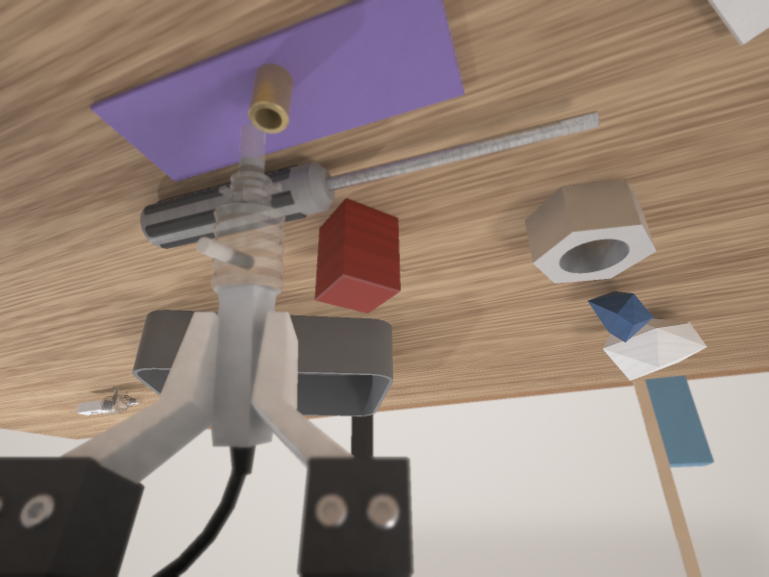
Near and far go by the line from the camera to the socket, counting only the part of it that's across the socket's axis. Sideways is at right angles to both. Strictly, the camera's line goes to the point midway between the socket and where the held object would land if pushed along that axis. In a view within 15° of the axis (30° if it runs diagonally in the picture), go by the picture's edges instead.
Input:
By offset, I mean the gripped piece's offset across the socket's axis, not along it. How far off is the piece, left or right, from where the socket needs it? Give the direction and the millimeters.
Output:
3.2 mm left
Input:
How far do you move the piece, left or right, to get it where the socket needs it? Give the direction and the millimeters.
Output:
3.2 mm right
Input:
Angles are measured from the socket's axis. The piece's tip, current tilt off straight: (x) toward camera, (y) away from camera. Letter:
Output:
x
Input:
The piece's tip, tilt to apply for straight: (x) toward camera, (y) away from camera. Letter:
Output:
y
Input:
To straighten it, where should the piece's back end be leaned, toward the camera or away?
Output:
It should be leaned toward the camera.
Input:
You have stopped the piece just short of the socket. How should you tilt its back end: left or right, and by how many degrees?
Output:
Left, 6°
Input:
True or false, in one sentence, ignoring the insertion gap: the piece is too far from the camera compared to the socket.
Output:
True, it is too far from the camera.
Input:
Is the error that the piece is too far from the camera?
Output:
Yes
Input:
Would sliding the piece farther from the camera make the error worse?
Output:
Yes
